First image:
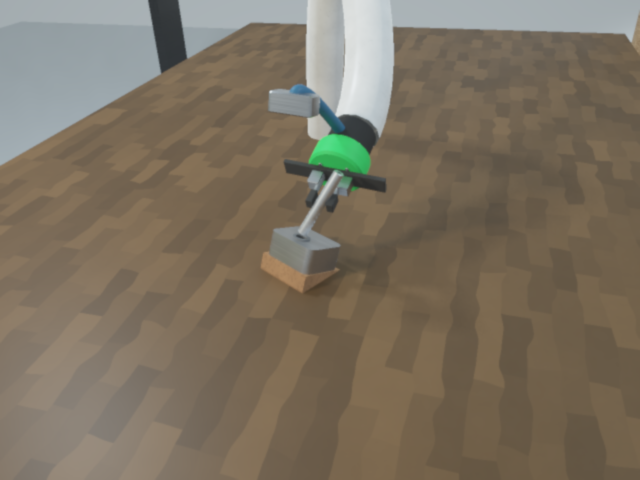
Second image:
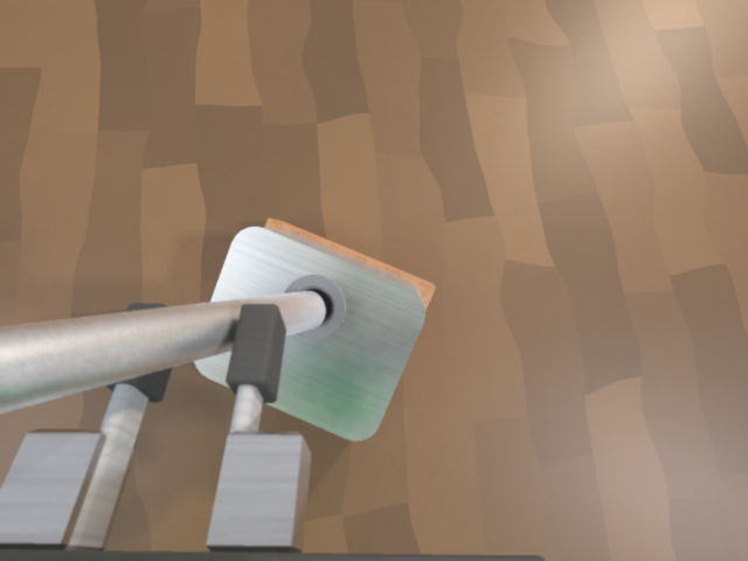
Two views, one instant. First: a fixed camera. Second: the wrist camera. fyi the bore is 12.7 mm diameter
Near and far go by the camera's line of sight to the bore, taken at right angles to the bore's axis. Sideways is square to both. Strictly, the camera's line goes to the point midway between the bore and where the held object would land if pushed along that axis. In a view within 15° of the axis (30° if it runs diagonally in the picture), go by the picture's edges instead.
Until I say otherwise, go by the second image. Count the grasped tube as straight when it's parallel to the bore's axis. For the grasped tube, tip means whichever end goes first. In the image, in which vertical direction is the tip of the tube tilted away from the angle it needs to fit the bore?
Down
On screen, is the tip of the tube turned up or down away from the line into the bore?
down
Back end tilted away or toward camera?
away
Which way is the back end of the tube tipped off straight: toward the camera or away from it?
The back end is tipped away from the camera.
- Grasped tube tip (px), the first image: (302, 232)
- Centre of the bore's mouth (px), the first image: (301, 236)
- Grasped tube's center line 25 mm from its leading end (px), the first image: (312, 215)
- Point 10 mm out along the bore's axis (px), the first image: (303, 228)
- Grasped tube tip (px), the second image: (308, 310)
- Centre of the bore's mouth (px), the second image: (312, 307)
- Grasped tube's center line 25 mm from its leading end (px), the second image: (257, 319)
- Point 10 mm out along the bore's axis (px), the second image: (305, 312)
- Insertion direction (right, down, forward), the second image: [0.09, -0.09, 0.99]
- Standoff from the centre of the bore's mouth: 5.4 mm
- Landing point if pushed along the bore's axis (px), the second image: (312, 307)
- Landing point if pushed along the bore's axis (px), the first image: (301, 236)
